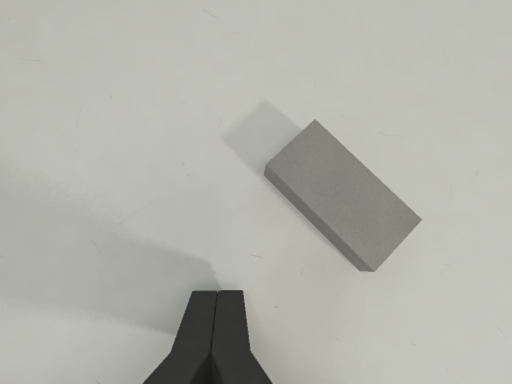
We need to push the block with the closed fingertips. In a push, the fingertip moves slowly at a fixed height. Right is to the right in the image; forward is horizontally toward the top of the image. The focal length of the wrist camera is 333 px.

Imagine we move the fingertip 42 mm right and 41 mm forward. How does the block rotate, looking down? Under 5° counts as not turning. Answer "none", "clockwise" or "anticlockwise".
none
